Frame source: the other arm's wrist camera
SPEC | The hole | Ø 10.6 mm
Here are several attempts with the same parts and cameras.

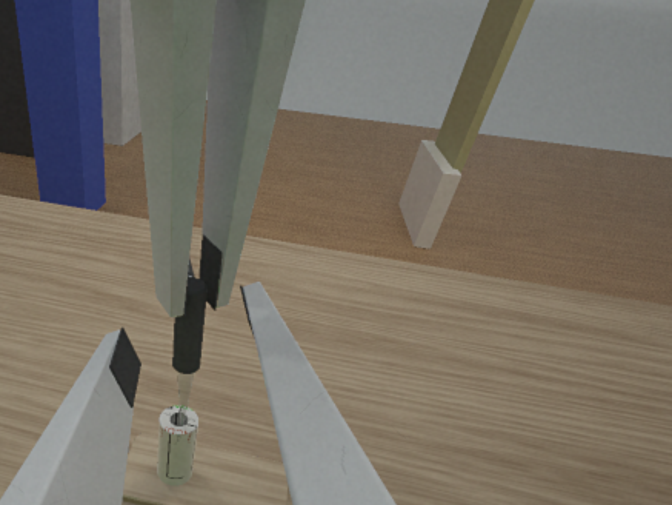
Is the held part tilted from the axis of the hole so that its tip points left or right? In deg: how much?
Right, 1°

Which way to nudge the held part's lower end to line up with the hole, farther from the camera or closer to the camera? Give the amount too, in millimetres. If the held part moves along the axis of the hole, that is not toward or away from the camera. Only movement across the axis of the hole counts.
Farther, 3.6 mm

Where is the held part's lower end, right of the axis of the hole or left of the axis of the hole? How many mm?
Right, 2.0 mm

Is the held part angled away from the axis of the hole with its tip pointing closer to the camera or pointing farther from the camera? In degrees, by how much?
0°

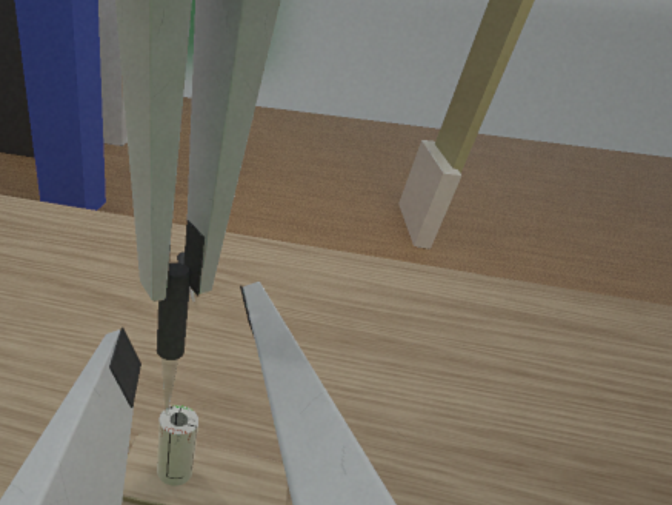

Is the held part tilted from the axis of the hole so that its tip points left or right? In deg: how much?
0°

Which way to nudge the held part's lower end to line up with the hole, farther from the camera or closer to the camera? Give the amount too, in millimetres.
Closer, 0.4 mm

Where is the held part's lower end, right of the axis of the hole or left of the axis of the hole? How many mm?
Left, 7.2 mm

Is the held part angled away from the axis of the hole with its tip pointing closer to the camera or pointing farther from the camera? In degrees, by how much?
0°

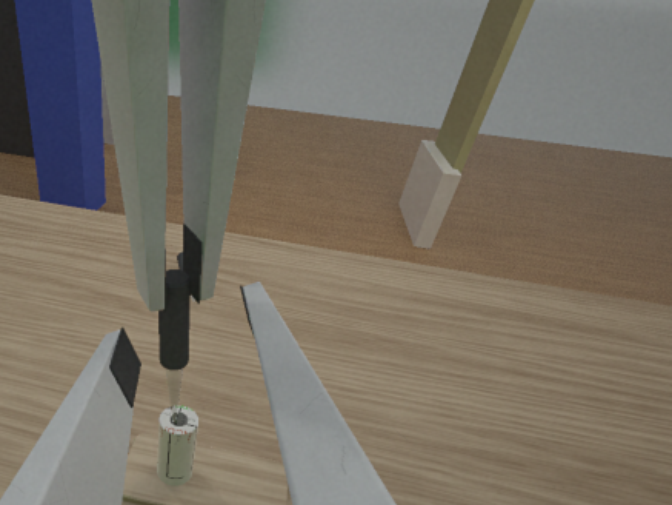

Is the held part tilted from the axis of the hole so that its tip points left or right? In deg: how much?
Right, 3°

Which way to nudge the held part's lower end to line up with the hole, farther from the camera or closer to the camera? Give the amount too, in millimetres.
Farther, 8.7 mm

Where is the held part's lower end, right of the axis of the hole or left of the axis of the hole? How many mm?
Left, 2.4 mm

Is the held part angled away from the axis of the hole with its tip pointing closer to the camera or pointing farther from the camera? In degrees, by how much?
Farther, 1°

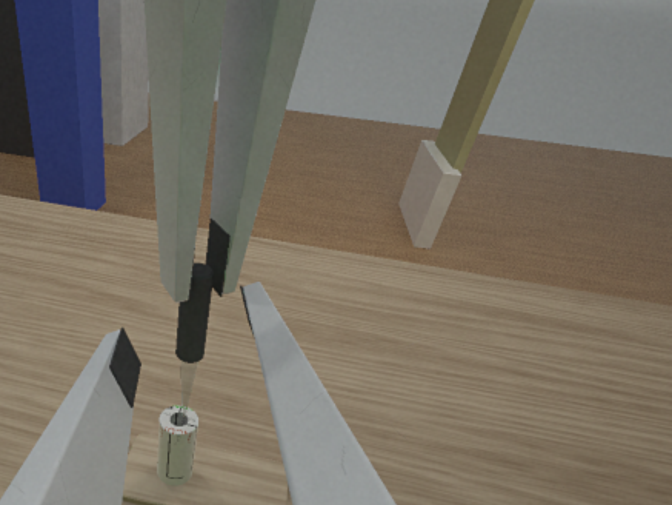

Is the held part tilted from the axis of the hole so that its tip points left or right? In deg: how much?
0°

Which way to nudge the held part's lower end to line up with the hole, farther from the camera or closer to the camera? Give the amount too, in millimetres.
Farther, 4.6 mm

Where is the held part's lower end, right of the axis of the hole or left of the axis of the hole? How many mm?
Right, 2.5 mm

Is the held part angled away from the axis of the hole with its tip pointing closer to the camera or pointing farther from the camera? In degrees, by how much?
0°

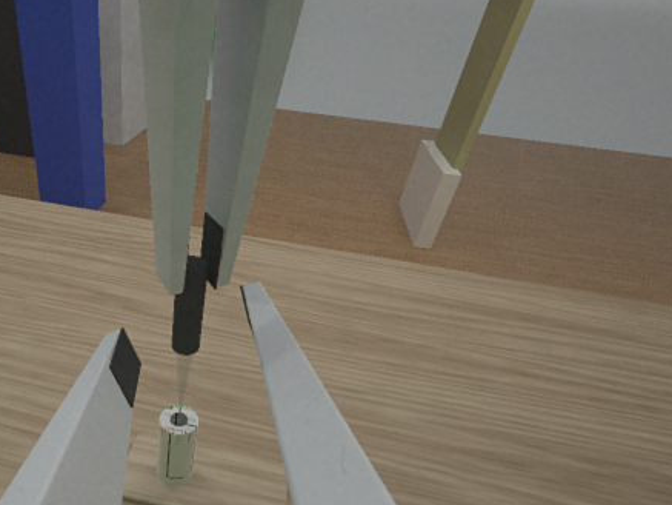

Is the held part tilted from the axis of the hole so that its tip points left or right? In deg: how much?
0°

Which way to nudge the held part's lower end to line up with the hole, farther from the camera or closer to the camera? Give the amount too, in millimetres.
0.0 mm

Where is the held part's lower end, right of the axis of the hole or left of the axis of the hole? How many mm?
0.0 mm

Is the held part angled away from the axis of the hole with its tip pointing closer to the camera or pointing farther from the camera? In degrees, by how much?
0°

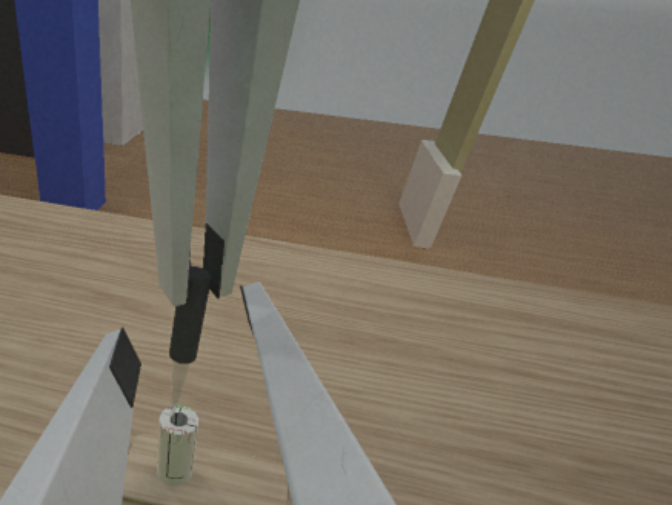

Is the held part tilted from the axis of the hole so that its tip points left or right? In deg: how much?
Left, 4°

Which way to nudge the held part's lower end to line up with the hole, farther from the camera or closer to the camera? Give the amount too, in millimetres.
Farther, 2.0 mm

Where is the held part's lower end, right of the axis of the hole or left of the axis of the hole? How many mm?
Left, 3.8 mm

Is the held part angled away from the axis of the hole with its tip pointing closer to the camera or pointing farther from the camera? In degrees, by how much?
Closer, 1°

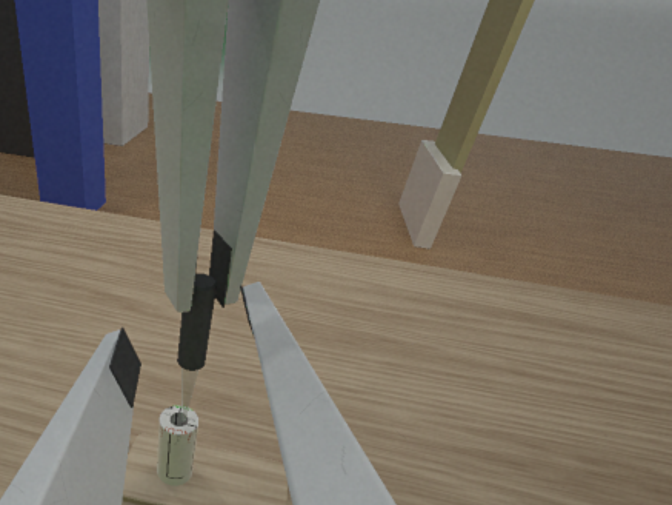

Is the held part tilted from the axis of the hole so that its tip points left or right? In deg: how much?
Left, 1°

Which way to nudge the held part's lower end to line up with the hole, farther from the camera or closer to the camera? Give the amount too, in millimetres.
Farther, 3.8 mm

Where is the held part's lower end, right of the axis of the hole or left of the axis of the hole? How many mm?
Right, 2.6 mm

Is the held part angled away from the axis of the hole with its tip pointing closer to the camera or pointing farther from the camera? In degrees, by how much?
0°
